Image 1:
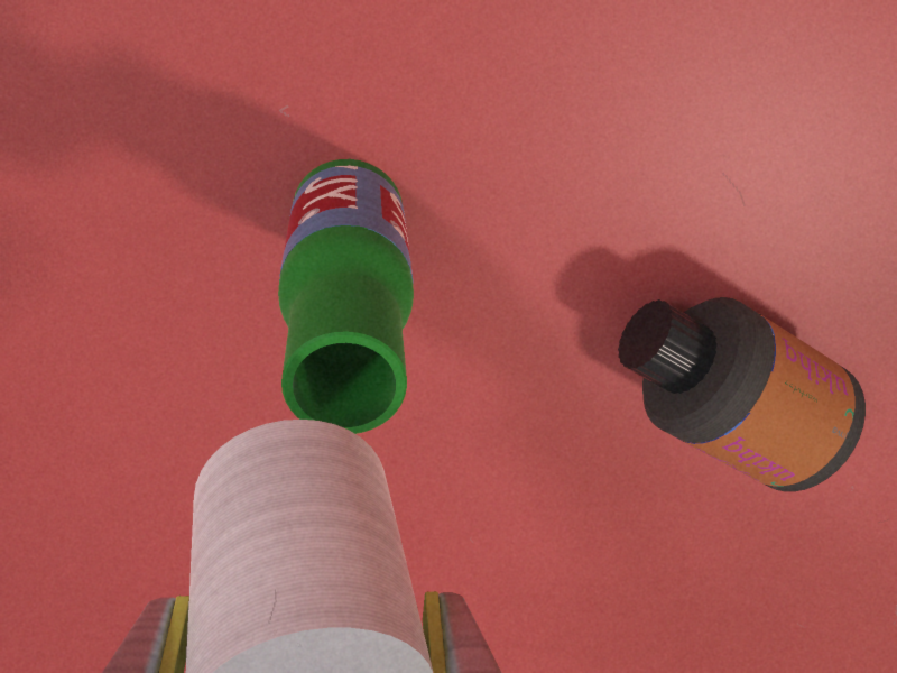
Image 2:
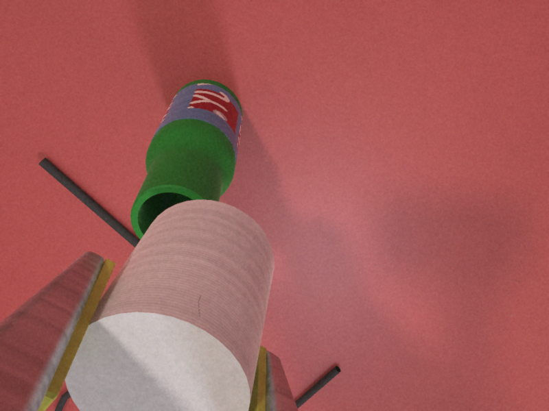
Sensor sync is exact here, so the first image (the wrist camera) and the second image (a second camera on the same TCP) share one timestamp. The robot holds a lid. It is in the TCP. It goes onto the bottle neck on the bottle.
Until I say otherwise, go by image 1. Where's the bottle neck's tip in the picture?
(344, 386)
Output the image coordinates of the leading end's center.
(292, 493)
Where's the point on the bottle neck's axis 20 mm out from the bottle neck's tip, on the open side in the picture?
(342, 488)
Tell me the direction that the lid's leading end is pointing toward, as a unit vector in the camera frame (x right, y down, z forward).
[-0.22, -0.52, 0.83]
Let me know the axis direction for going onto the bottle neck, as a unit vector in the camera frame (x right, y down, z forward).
[-0.09, -0.51, 0.85]
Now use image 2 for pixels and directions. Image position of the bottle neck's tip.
(172, 222)
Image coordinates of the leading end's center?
(208, 258)
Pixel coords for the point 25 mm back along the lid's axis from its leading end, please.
(167, 361)
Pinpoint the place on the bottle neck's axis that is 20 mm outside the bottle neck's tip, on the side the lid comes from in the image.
(151, 288)
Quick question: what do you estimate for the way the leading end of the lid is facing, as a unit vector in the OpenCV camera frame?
[0.10, -0.43, 0.90]
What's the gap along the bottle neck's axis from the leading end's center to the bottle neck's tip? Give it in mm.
14 mm
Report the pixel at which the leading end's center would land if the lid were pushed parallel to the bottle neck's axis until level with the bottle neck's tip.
(216, 216)
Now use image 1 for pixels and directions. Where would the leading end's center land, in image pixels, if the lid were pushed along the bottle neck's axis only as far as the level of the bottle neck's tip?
(298, 425)
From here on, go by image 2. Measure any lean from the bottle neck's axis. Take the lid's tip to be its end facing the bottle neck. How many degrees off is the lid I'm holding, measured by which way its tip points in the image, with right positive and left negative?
6.8°
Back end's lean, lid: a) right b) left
b
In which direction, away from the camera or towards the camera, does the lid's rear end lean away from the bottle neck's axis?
towards
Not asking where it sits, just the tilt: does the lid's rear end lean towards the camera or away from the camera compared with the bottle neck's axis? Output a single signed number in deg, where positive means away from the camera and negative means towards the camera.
-3.2
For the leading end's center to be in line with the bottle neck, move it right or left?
left
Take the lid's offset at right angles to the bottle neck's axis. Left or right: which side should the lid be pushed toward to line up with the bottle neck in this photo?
left
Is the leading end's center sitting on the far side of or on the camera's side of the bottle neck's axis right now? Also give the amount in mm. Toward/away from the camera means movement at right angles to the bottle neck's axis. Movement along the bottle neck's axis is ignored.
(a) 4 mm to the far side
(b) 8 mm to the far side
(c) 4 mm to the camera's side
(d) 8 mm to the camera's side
c
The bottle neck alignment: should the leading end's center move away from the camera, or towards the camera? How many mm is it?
away, 4 mm
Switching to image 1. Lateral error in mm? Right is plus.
-6 mm
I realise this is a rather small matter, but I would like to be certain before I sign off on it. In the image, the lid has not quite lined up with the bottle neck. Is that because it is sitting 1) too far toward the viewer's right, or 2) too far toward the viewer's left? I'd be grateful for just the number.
2
